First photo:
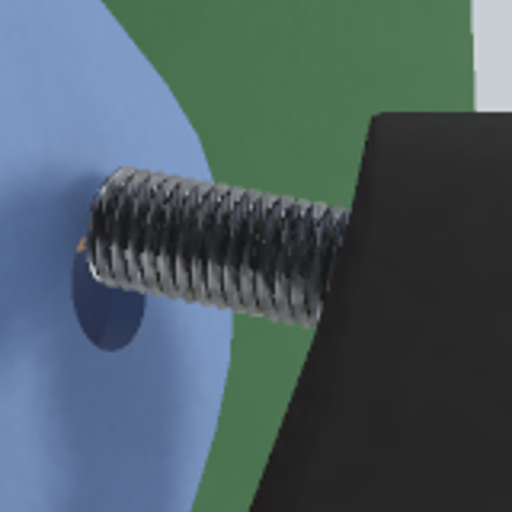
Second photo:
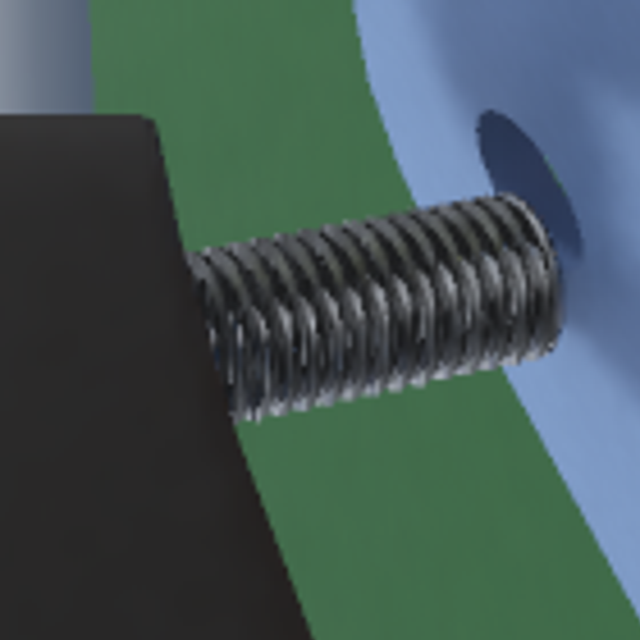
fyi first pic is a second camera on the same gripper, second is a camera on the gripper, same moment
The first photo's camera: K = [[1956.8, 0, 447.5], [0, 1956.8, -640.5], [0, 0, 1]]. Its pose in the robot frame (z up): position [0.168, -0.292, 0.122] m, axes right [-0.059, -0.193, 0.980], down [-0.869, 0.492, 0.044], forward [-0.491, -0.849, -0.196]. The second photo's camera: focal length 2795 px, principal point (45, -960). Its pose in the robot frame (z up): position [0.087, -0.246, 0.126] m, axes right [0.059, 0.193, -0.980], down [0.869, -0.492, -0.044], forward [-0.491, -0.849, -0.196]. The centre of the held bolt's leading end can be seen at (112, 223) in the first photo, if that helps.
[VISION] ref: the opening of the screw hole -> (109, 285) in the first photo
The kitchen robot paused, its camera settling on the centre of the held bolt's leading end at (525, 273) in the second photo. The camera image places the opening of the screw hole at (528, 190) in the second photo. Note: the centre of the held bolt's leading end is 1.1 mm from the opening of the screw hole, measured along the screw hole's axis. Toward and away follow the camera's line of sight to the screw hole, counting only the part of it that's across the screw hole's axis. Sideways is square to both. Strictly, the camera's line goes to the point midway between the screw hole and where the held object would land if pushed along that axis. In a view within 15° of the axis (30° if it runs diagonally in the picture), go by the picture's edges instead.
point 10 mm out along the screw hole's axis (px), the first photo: (263, 256)
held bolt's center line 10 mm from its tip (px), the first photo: (277, 257)
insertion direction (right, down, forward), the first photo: [-0.86, 0.33, 0.39]
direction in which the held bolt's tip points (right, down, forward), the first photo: [-0.92, 0.00, 0.39]
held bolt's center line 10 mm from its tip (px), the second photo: (288, 321)
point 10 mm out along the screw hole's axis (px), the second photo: (309, 327)
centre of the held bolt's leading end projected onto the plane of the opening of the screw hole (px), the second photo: (547, 259)
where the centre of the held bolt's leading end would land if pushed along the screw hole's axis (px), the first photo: (96, 226)

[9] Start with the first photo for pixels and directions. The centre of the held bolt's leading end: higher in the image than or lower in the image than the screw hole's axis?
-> higher

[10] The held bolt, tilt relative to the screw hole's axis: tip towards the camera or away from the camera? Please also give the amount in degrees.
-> towards, 7.0°

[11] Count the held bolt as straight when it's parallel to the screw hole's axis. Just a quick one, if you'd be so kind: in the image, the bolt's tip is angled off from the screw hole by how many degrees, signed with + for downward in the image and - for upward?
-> -18.3°

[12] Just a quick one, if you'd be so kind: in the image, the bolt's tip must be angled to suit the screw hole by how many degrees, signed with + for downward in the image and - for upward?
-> +18.3°

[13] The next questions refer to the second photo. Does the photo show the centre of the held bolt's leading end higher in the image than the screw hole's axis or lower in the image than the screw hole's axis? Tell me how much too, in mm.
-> lower, 2 mm

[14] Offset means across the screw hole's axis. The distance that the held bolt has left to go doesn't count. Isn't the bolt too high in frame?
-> No
